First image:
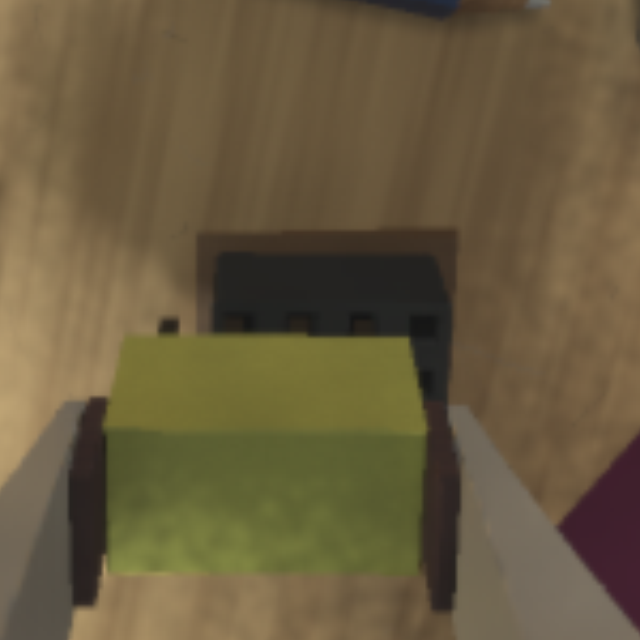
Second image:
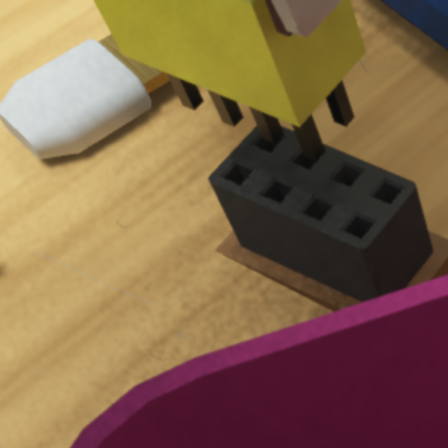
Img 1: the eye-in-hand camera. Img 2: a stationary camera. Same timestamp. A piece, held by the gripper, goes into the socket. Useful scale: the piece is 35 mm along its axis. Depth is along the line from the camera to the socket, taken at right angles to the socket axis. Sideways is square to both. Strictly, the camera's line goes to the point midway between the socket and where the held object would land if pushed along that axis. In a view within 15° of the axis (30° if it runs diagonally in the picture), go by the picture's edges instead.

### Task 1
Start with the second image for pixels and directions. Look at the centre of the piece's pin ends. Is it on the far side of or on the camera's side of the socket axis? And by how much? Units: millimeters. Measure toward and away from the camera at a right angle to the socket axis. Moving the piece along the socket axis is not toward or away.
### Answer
9.2 mm to the far side
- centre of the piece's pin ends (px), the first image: (266, 356)
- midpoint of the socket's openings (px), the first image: (331, 355)
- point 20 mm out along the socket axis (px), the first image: (339, 428)
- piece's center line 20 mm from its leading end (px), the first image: (265, 434)
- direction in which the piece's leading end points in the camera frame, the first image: [-0.01, -0.29, 0.96]
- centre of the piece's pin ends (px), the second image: (268, 111)
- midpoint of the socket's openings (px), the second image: (312, 181)
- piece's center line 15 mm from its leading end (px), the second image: (238, 39)
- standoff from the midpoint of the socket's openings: 8.4 mm
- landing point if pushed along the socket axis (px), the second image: (283, 148)
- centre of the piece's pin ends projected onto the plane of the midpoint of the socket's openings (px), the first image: (265, 328)

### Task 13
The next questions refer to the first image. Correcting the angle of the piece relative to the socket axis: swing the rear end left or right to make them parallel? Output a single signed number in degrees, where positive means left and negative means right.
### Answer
-0.7

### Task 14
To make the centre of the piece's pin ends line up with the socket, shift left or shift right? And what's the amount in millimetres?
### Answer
8.4 mm right

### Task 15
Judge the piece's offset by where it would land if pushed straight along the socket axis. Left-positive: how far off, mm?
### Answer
8.4 mm
